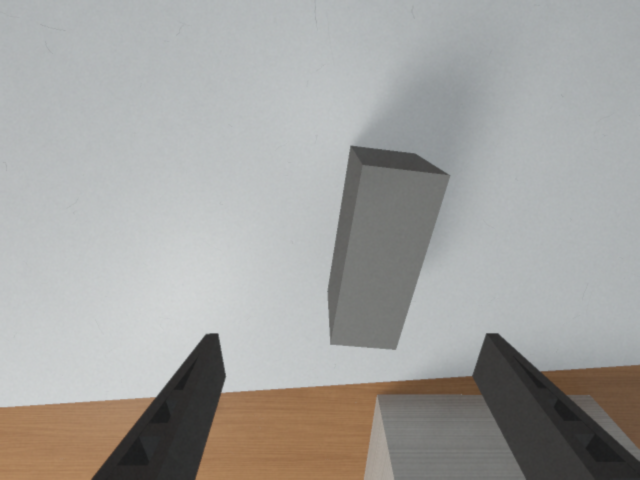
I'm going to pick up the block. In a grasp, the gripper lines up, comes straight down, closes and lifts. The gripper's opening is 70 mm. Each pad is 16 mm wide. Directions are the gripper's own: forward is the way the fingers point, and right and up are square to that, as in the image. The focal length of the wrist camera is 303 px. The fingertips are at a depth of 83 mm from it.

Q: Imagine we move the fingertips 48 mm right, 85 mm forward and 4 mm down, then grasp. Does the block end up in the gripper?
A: No.

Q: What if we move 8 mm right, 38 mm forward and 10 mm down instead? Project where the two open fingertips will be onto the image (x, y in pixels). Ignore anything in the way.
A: (272, 298) and (446, 298)

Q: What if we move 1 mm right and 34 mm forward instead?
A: (249, 284) and (437, 284)
